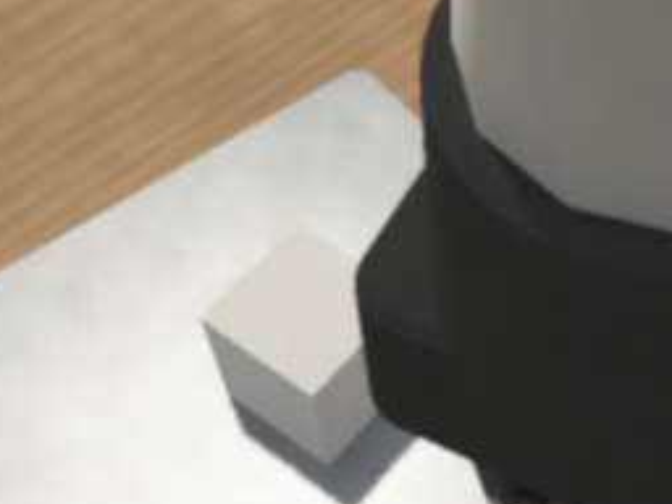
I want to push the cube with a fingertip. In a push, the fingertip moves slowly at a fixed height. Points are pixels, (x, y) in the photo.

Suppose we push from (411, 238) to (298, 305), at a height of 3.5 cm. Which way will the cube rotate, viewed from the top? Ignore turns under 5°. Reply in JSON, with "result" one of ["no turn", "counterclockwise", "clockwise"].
{"result": "counterclockwise"}
